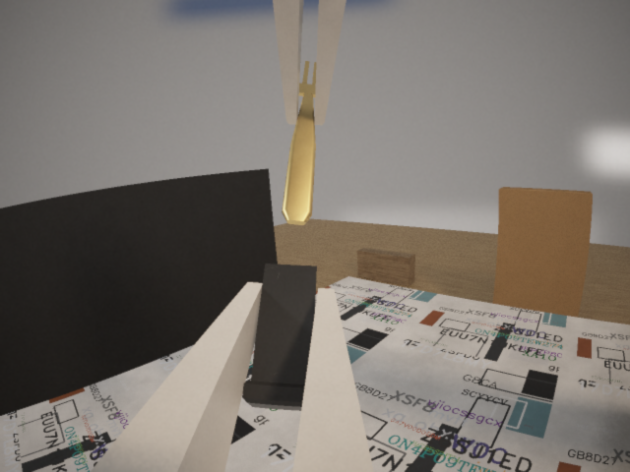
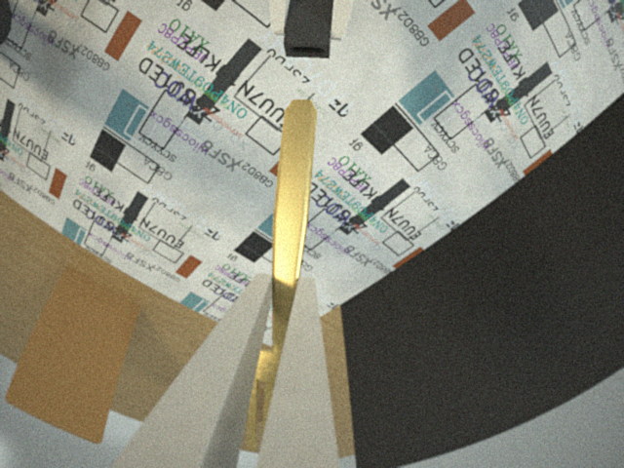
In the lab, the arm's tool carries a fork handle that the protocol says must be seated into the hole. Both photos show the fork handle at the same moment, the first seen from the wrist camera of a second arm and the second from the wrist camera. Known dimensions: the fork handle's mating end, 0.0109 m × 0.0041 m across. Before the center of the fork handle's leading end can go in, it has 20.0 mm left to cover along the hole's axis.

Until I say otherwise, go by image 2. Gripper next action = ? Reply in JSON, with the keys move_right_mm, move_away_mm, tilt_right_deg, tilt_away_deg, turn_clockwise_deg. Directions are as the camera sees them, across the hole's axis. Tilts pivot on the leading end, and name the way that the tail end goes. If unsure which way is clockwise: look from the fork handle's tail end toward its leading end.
{"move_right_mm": 0.0, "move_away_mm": 0.0, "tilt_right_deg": 0, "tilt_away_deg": 3, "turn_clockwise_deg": 7}
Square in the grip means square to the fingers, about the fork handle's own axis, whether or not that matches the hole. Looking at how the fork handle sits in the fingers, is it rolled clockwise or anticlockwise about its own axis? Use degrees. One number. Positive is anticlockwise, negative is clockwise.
7
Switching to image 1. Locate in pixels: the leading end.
[296, 222]
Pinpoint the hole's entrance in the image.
[291, 272]
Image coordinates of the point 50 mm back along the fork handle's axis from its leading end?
[304, 131]
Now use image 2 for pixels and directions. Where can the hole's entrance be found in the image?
[307, 51]
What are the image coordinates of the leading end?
[301, 100]
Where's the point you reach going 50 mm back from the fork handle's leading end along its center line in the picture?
[287, 253]
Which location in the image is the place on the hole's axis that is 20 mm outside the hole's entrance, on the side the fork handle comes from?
[301, 101]
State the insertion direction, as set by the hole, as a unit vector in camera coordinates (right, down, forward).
[0.08, -1.00, 0.02]
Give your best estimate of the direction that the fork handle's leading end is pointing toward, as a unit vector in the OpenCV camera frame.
[0.08, -0.99, 0.07]
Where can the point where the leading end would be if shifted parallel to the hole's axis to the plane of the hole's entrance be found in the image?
[306, 51]
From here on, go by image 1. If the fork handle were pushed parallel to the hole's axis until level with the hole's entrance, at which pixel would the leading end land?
[291, 272]
